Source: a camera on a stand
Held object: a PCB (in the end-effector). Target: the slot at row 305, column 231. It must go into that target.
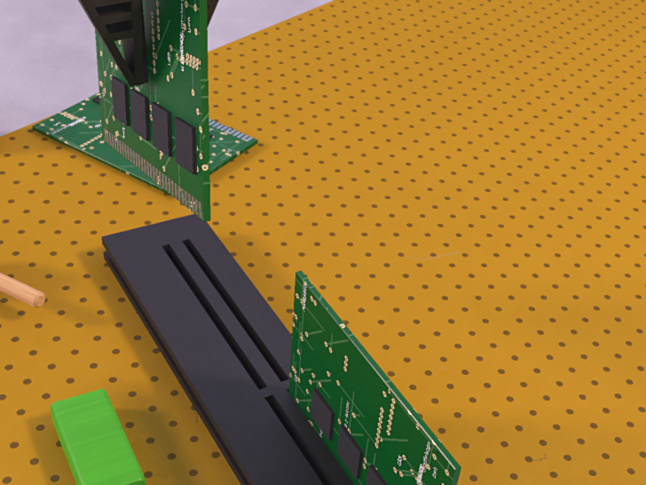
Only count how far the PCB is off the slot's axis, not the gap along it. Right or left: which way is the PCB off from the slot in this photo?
It's off to the left.
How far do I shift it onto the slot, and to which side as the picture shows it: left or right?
20.2 mm to the right
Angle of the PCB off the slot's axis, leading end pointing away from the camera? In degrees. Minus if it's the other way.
-16
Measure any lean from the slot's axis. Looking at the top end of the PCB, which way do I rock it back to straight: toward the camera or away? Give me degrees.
Toward the camera, 16°
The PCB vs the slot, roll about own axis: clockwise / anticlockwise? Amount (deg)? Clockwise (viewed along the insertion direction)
0°
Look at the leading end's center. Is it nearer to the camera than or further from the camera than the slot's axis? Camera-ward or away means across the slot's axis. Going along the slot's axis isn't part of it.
Nearer
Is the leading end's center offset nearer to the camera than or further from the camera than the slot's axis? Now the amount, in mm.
Nearer, 11.4 mm
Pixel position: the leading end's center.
(150, 176)
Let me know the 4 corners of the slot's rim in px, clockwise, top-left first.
(182, 241), (189, 239), (288, 378), (280, 381)
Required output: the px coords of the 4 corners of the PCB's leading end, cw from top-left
(104, 141), (110, 141), (208, 219), (201, 220)
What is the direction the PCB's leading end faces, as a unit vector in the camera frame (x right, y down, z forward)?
[-0.07, 0.89, 0.44]
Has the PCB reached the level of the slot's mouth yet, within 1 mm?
No
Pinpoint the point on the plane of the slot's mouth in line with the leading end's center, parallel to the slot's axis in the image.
(162, 333)
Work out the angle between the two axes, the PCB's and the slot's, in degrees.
16°
